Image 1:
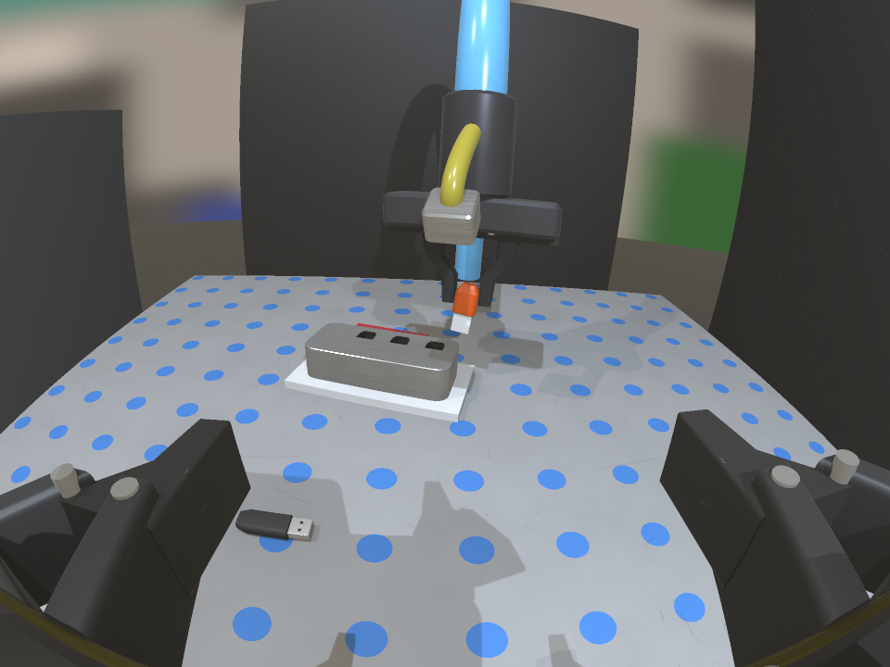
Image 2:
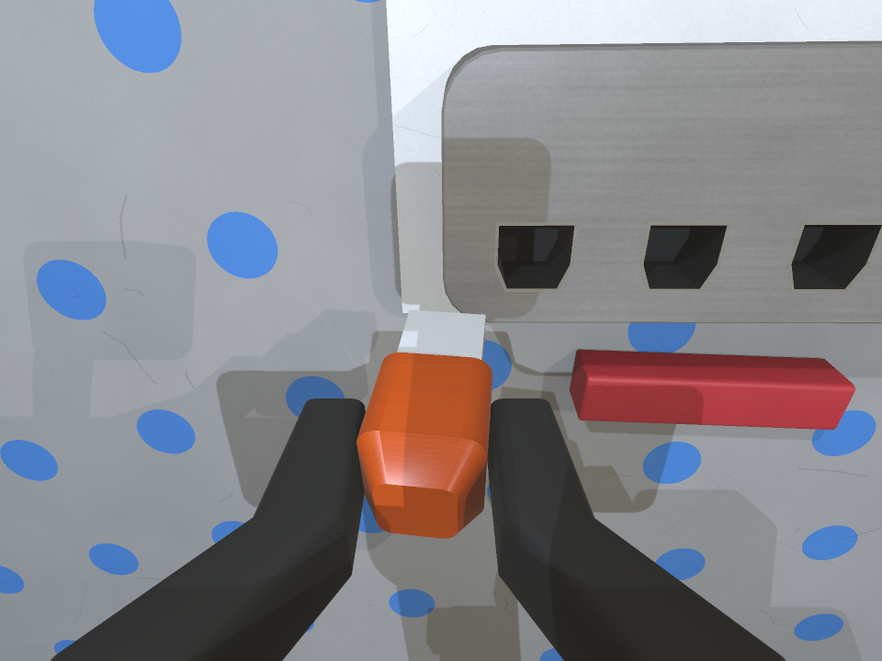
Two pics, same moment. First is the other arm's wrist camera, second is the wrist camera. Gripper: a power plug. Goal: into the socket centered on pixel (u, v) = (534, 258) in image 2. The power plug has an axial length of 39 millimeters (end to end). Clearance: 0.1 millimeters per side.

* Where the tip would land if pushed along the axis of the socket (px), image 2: (448, 313)
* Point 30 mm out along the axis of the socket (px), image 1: (437, 311)
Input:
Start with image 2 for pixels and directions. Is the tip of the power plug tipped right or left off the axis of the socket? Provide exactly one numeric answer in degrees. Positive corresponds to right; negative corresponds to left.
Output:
7
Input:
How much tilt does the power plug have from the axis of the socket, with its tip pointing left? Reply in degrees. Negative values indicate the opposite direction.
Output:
-7
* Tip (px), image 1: (460, 330)
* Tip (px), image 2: (447, 339)
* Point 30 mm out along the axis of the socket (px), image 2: (559, 329)
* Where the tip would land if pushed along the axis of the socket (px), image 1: (459, 342)
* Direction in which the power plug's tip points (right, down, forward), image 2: [0.12, -0.61, 0.79]
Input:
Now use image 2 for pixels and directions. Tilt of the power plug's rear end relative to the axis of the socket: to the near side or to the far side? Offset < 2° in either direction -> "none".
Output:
Far side
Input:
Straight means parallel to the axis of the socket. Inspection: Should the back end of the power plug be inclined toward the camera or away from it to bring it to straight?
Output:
The back end should be inclined 7° toward the camera.
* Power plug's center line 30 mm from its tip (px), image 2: (425, 459)
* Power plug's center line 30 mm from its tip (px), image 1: (467, 295)
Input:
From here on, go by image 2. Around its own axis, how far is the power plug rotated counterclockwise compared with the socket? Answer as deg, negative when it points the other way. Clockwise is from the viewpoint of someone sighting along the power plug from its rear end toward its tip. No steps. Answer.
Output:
-1
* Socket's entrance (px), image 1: (435, 345)
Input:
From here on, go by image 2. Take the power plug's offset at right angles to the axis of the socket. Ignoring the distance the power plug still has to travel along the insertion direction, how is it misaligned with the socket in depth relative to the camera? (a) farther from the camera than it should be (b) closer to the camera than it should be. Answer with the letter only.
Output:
a
